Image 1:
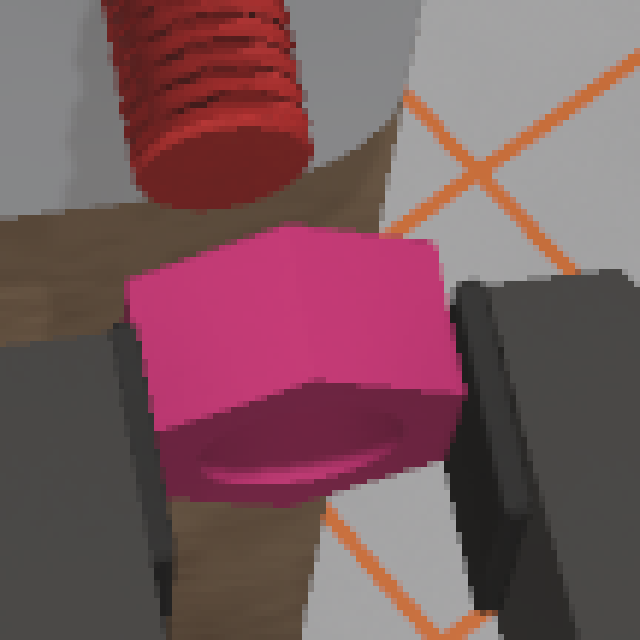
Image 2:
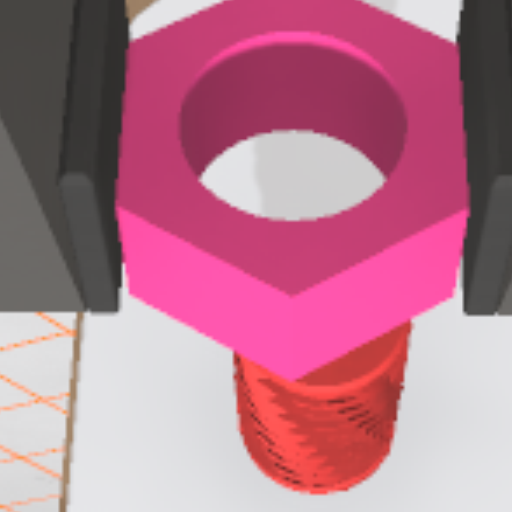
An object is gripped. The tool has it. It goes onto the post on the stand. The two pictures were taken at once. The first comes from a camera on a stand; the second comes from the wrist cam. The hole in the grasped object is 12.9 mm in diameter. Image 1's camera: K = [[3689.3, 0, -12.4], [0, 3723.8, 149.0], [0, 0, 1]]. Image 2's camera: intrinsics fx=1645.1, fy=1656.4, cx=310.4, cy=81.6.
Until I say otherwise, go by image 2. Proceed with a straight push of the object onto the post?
Not yet. Tilt the object's rear end 3° to the near side, pivoting on its leading end. Move the object 0.20 cm right and 0.22 cm to the near side. Then guide it straight on.

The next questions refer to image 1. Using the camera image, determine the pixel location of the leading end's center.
[274, 293]

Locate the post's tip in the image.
[224, 169]

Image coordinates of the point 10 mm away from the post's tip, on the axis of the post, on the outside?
[250, 312]

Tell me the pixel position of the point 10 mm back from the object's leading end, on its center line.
[301, 443]

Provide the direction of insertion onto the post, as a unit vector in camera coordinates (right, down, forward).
[-0.13, -0.87, 0.47]

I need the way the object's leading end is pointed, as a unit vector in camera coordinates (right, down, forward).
[-0.13, -0.90, 0.42]

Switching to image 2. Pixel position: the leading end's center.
[292, 217]

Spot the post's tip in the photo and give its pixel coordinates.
[322, 306]

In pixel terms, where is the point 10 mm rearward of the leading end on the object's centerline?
[293, 124]

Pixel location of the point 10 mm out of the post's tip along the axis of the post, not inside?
[325, 234]

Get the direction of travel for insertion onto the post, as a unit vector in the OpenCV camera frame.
[-0.01, 0.54, 0.84]

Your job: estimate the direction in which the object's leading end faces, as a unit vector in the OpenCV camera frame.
[-0.01, 0.59, 0.81]

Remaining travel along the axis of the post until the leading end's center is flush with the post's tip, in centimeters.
0.79 cm

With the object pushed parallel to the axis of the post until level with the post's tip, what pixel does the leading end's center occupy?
[291, 274]

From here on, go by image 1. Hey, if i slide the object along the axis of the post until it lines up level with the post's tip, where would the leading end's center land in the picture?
[253, 182]

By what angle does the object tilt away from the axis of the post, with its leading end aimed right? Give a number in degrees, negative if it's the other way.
+1
